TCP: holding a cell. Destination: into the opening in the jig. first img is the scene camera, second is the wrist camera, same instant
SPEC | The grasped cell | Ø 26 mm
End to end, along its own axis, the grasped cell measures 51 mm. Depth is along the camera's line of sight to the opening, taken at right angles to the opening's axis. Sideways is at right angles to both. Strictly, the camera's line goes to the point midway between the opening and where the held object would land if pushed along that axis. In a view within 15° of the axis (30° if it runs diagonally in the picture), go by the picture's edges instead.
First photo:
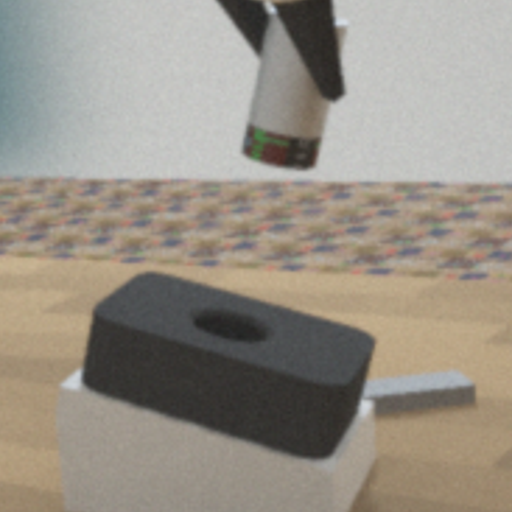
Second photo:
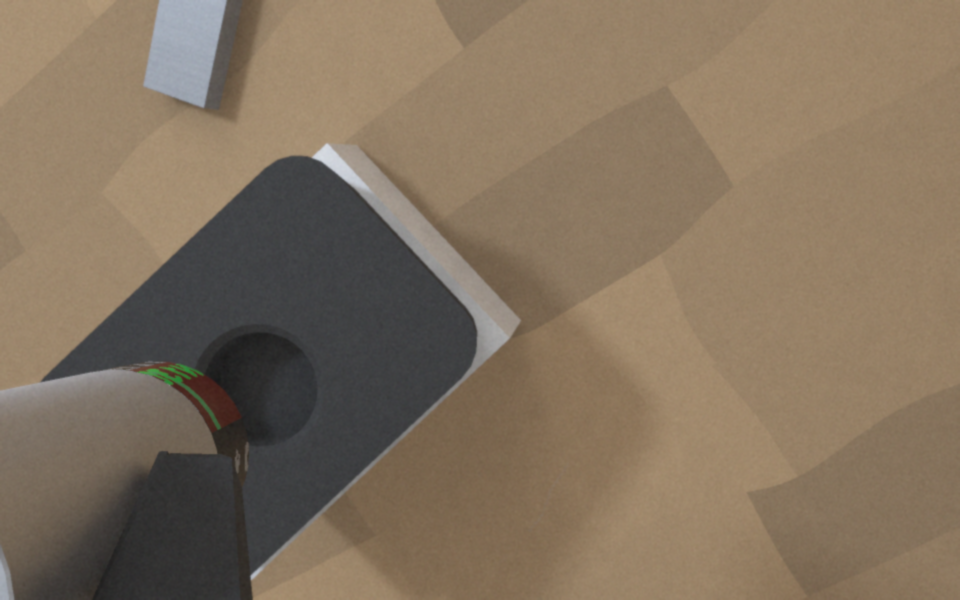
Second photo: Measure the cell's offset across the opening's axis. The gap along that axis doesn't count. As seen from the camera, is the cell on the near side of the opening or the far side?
near
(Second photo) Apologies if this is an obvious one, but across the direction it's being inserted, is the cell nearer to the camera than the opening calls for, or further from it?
nearer
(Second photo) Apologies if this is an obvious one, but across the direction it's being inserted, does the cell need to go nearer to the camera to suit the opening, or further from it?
further
